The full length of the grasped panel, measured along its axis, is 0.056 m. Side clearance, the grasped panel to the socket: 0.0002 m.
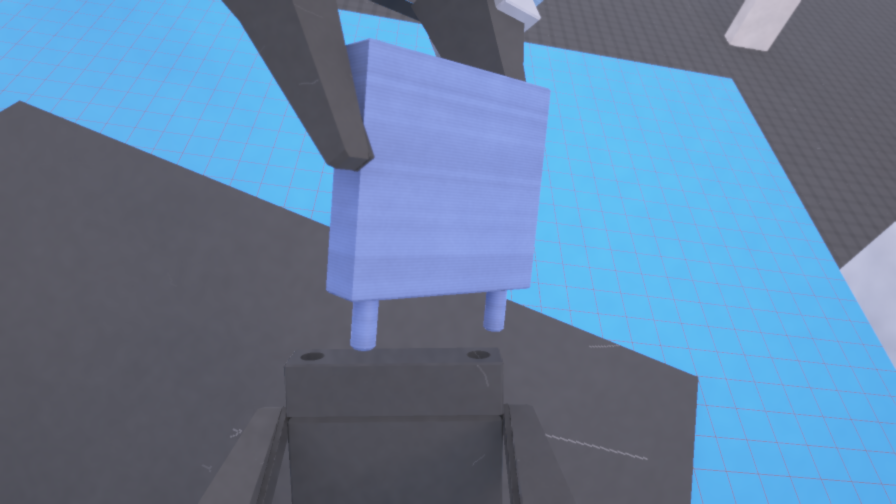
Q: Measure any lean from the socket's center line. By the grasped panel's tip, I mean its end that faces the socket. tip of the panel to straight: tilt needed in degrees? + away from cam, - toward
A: +2.6°

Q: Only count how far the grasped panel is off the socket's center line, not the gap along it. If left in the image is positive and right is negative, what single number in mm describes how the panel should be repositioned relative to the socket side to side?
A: +8.3 mm

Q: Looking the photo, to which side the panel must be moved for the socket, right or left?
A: Left

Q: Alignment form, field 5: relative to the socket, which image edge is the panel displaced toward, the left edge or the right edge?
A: Right edge

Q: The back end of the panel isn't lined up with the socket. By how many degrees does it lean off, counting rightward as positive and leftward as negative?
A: +5.5°

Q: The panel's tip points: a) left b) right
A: a
